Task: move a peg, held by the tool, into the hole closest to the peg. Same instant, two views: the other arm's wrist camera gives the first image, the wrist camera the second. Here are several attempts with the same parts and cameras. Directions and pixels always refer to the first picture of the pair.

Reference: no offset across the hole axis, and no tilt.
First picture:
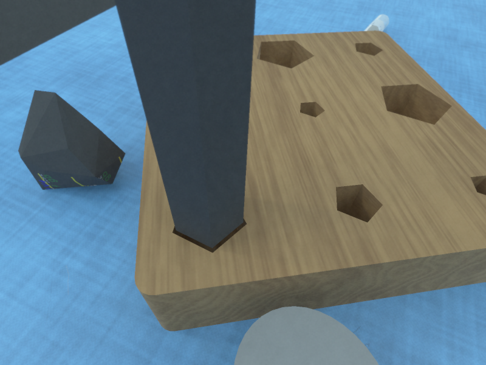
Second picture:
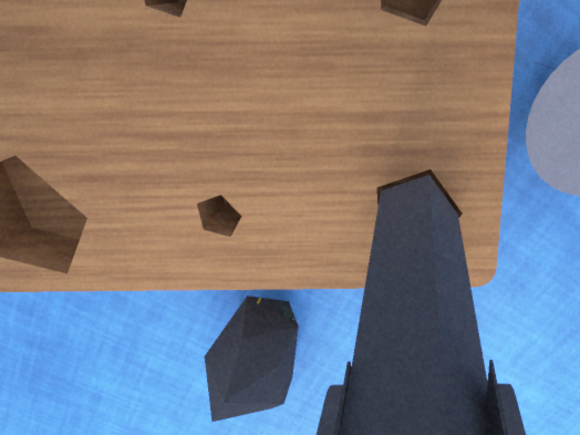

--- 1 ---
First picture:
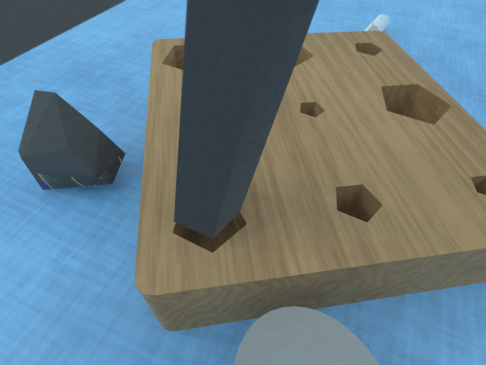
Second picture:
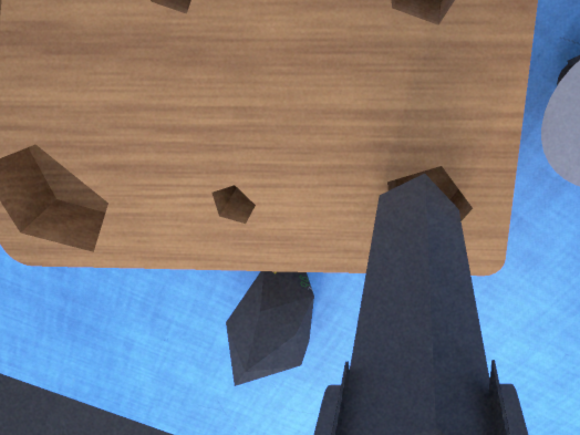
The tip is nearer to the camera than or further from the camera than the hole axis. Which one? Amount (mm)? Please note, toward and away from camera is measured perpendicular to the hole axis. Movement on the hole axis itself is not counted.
3.2 mm further

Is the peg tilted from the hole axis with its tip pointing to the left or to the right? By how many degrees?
10° left

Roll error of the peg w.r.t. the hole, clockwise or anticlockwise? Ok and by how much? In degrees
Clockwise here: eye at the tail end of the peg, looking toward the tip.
7° anticlockwise
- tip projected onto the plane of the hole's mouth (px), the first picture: [205, 212]
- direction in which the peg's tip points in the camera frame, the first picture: [-0.21, 0.60, 0.77]
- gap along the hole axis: 2.6 mm

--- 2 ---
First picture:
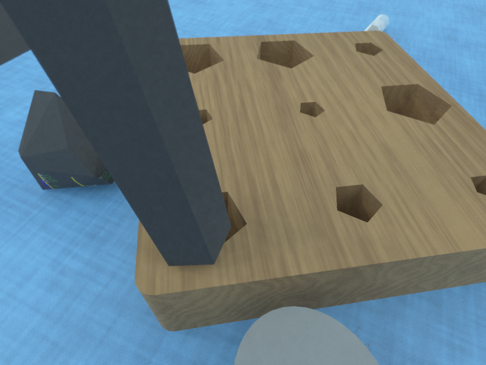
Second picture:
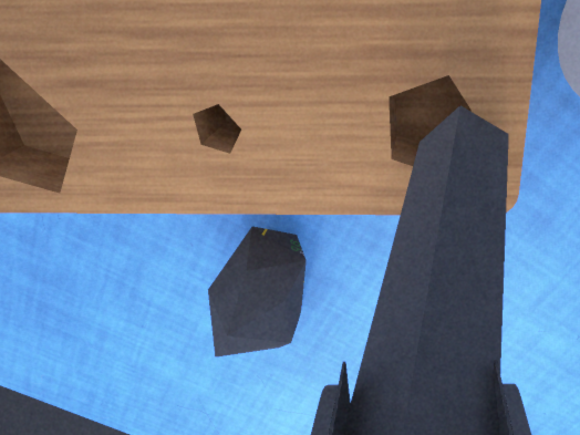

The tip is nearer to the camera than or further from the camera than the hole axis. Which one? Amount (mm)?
10.4 mm nearer

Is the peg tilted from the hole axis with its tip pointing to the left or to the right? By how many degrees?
9° right

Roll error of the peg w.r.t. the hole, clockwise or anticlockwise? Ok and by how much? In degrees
25° anticlockwise
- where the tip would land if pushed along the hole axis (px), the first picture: [196, 241]
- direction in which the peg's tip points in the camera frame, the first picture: [0.14, 0.69, 0.71]
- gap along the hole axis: 2.7 mm

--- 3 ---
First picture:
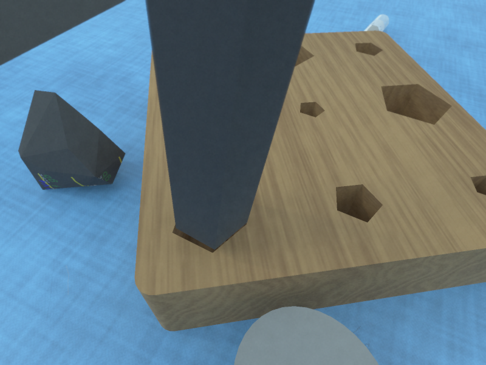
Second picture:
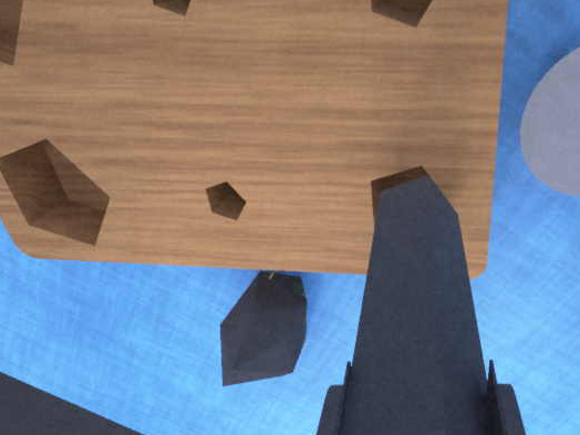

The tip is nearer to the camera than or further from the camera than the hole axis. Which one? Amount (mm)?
3.6 mm nearer

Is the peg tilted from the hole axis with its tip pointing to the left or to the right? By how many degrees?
4° left

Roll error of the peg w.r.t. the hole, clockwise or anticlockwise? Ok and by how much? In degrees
0°
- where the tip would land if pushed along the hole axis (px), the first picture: [212, 225]
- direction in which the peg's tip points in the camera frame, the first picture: [-0.13, 0.56, 0.82]
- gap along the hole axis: 7.0 mm
